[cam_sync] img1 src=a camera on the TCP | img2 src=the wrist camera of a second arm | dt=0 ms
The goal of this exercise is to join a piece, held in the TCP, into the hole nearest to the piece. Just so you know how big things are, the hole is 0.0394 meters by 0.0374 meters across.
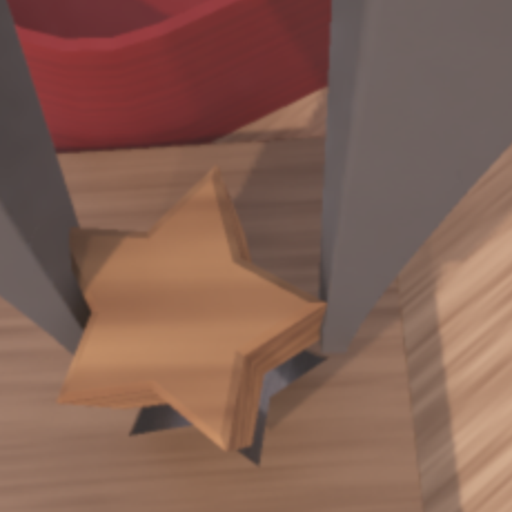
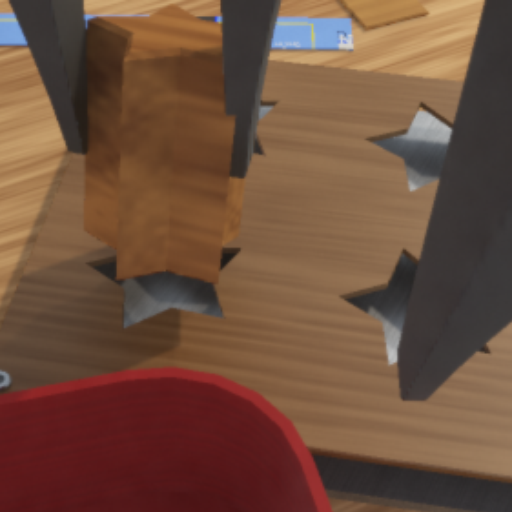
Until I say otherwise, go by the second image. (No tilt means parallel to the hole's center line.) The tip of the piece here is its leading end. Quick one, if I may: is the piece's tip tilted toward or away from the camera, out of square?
Toward

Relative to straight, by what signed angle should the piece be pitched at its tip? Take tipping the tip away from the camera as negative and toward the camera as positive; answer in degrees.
-14°

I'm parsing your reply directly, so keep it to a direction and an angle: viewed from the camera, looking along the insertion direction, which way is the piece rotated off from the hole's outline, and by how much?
clockwise 2°

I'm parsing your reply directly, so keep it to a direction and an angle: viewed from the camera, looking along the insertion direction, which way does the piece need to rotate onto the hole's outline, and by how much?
counterclockwise 2°

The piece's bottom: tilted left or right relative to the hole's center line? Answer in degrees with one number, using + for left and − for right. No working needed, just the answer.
7

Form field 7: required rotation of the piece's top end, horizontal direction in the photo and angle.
Left, 7°

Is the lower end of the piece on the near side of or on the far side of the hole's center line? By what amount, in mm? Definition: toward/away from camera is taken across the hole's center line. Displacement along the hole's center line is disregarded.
near side, 1.6 mm

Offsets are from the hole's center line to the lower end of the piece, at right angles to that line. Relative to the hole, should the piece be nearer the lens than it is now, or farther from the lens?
Farther

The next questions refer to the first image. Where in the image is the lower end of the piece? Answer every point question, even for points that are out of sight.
(214, 340)

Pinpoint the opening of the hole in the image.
(217, 365)

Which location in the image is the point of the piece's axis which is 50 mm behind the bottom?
(175, 309)

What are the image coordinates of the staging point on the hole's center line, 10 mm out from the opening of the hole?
(214, 348)

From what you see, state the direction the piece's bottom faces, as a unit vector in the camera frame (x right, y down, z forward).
[0.03, 0.04, 1.00]

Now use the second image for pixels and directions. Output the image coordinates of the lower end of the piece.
(163, 250)

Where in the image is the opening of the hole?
(167, 273)

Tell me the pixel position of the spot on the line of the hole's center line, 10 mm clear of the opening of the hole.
(164, 243)

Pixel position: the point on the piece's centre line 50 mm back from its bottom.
(176, 39)

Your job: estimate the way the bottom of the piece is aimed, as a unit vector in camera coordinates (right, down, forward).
[-0.11, 0.77, 0.63]

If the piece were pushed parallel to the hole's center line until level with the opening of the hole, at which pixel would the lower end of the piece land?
(165, 278)

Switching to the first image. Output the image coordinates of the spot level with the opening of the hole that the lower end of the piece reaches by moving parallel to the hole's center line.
(217, 357)
